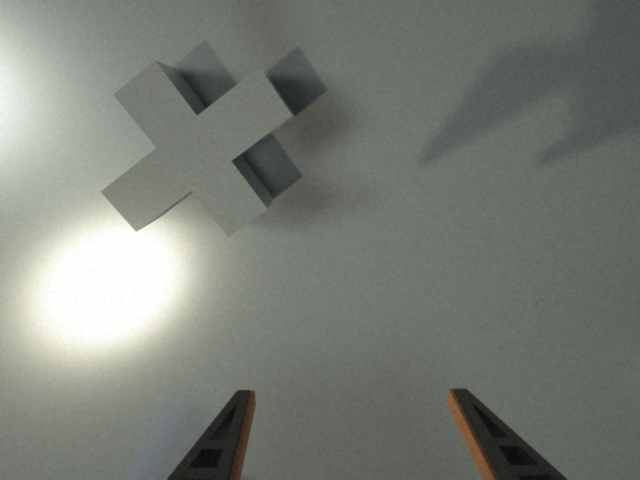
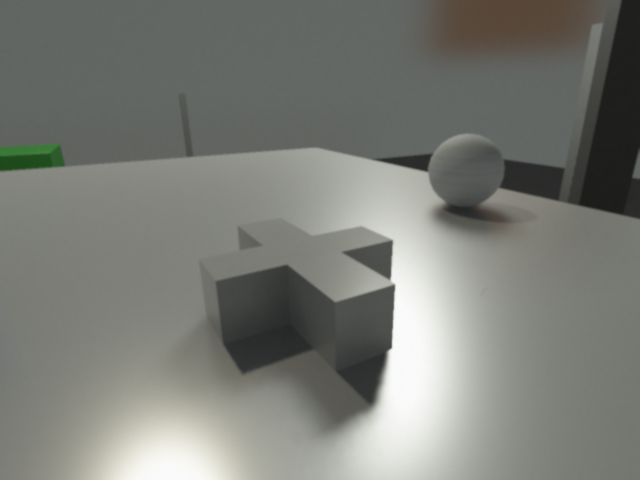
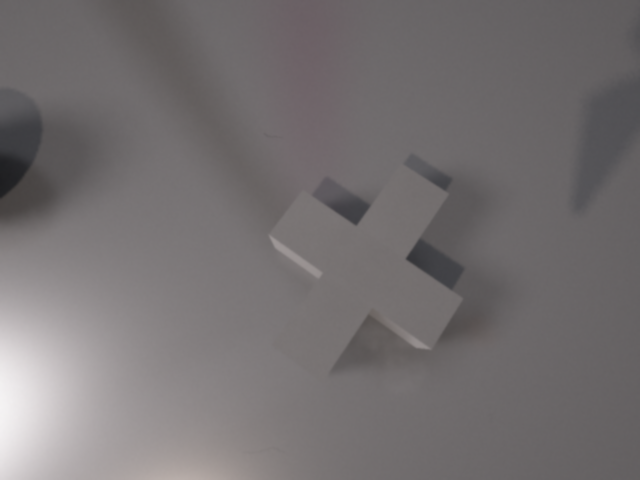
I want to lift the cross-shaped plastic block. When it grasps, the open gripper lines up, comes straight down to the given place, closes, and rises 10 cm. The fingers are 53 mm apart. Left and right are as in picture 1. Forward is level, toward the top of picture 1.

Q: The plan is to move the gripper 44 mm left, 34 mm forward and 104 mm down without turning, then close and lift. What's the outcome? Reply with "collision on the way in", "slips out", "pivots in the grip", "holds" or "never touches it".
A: collision on the way in

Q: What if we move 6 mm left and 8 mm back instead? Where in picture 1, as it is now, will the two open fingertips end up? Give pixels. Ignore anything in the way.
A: (237, 422) and (425, 420)

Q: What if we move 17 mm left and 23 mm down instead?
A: (215, 350) and (374, 349)

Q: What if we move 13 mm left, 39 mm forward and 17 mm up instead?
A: (170, 292) and (430, 290)

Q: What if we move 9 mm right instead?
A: (287, 397) and (479, 395)

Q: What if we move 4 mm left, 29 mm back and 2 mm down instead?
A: (247, 472) and (421, 470)

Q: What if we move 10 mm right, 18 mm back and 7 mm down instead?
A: (293, 429) and (465, 428)
